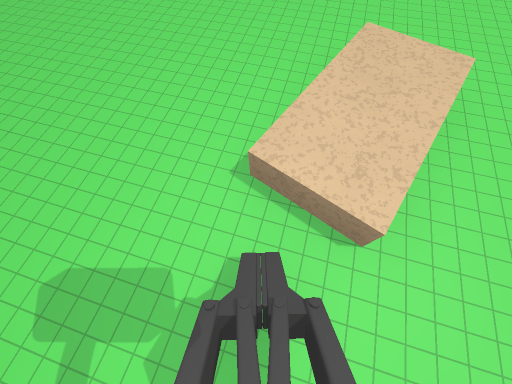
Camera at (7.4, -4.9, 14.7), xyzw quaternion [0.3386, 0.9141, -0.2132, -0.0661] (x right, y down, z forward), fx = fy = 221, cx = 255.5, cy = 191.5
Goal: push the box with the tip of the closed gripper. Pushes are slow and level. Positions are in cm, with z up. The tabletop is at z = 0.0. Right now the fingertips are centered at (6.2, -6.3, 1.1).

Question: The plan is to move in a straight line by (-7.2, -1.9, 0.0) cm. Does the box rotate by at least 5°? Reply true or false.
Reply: false

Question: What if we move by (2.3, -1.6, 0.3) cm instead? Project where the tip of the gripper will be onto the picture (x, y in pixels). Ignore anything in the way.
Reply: (211, 268)

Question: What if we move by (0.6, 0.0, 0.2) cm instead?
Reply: (252, 270)
